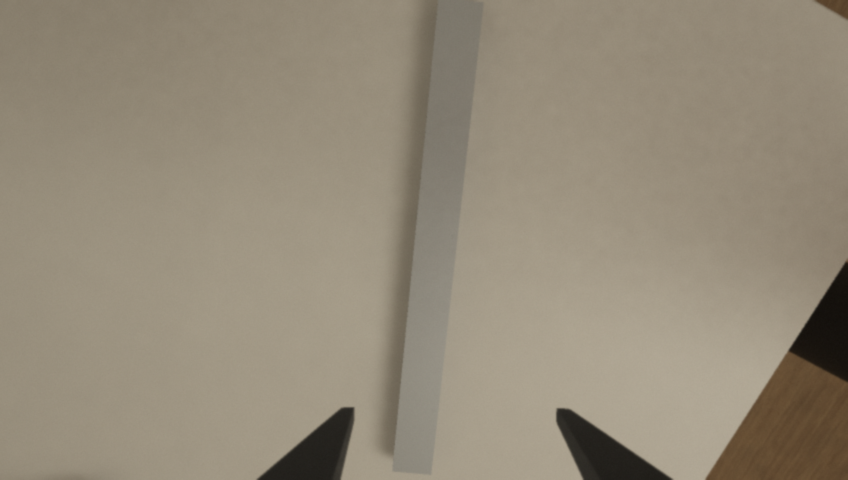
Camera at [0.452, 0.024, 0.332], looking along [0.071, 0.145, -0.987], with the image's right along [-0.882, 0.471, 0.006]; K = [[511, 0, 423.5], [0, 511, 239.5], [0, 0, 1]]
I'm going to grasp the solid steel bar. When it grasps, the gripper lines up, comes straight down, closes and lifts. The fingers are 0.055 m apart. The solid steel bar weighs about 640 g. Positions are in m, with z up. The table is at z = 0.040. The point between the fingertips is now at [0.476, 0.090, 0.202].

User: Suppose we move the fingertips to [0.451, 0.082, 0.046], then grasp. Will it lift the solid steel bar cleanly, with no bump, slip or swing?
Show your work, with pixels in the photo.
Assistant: Open fingertips: [421, 245] and [517, 246]
Their height above the table: 0.006 m
Way in: a finger hits the solid steel bar at [421, 251].
Answer: No

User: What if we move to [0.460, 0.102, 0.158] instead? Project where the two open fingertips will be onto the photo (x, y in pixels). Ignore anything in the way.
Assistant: [426, 359] and [579, 360]

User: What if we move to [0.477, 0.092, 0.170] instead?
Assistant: [368, 373] and [532, 374]
